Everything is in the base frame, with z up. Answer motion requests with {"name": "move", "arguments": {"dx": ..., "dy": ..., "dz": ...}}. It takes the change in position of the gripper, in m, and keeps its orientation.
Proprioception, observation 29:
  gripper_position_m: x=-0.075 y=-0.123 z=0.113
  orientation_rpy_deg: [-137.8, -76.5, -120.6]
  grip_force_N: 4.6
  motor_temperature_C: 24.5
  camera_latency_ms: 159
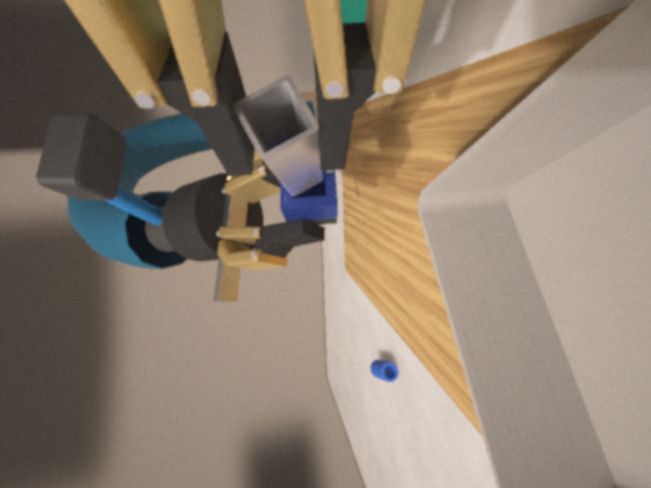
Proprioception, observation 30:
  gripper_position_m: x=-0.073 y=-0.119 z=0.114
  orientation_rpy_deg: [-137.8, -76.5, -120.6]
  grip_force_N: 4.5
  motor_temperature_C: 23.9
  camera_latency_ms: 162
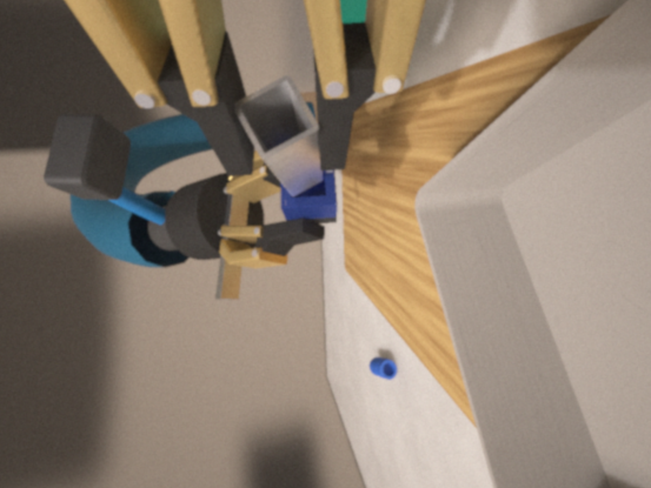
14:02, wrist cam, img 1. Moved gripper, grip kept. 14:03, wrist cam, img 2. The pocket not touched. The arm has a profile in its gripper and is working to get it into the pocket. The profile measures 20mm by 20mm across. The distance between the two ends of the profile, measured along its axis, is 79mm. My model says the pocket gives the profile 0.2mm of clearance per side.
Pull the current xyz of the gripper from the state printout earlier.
x=-0.073 y=-0.119 z=0.114
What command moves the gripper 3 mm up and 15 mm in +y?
{"name": "move", "arguments": {"dx": 0.000, "dy": 0.015, "dz": 0.003}}
